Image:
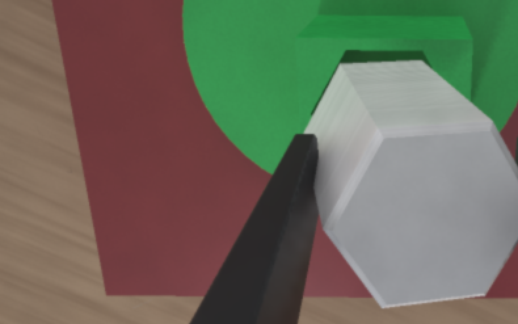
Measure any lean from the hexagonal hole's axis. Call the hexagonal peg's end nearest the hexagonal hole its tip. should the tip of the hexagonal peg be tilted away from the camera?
no
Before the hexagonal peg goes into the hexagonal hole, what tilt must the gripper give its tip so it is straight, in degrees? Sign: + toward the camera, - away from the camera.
+2.4°
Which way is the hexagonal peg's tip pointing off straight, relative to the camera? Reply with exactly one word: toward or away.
away
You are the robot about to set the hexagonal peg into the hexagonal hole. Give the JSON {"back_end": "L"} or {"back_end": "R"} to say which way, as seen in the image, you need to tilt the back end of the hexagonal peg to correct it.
{"back_end": "L"}
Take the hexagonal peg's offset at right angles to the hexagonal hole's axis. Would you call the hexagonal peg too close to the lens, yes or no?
Yes
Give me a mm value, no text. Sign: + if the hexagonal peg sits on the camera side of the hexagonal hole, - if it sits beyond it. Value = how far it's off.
1.2
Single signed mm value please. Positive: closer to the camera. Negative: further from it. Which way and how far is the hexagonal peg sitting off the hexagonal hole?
1.2
